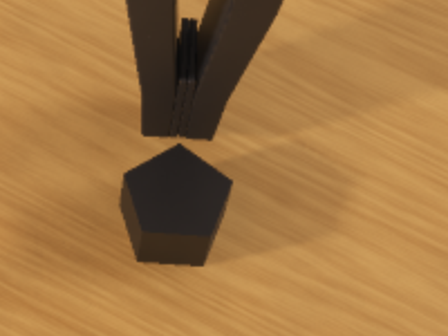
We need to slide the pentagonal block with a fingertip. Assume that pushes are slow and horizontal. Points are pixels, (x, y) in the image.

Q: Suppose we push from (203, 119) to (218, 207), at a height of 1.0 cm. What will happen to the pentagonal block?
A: It slides, and turns clockwise by about 25° (seen from above).
